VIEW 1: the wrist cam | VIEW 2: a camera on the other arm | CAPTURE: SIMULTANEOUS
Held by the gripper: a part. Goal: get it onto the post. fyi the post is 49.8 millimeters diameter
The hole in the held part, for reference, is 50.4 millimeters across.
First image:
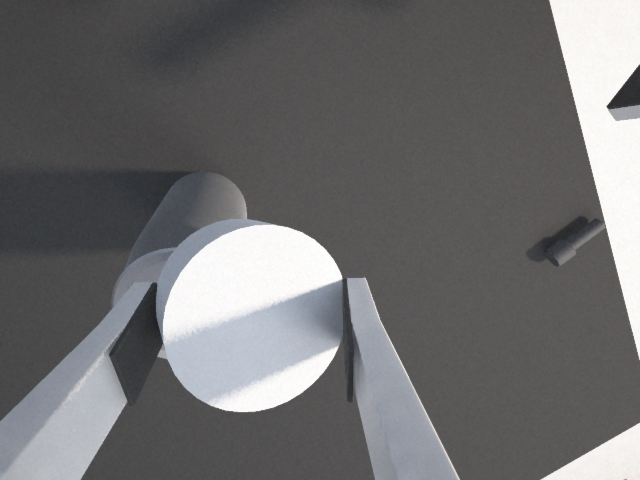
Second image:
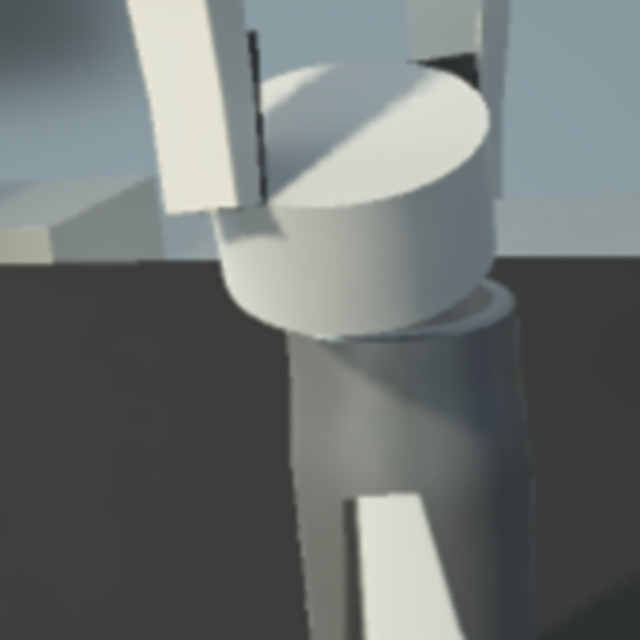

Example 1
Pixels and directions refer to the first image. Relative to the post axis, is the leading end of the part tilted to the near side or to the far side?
far side
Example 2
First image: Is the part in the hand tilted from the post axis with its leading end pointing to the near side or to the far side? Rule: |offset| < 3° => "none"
far side
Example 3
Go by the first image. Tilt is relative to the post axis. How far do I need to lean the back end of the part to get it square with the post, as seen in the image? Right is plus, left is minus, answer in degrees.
-13°
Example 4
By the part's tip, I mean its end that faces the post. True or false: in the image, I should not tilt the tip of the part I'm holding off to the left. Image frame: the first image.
True
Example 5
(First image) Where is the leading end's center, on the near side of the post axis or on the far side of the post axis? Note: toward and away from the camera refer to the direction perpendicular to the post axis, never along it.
near side
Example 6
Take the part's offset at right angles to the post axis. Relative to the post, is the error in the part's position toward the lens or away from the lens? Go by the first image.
Toward the lens
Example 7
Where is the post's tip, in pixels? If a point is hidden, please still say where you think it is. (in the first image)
(181, 308)
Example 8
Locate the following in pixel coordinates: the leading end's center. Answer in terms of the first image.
(238, 296)
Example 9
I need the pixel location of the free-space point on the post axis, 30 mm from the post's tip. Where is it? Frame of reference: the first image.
(168, 357)
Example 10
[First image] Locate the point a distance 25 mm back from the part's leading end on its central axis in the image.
(261, 317)
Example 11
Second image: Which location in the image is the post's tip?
(399, 302)
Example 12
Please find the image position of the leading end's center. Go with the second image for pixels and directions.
(359, 251)
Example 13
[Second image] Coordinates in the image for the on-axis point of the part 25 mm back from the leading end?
(343, 139)
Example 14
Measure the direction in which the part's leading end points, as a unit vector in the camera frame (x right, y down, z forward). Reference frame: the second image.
[0.14, 0.76, 0.63]
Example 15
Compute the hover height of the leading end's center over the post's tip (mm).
18.2 mm
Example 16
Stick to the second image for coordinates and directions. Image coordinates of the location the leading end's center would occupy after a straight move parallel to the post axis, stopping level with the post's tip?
(367, 340)
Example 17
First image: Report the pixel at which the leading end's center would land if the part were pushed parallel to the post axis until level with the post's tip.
(238, 273)
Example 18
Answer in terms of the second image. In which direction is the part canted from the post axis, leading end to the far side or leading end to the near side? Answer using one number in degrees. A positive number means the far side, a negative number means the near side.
21
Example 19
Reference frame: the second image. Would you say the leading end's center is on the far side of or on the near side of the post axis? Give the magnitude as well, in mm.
near side, 25.2 mm
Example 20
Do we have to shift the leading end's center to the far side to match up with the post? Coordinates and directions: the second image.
yes
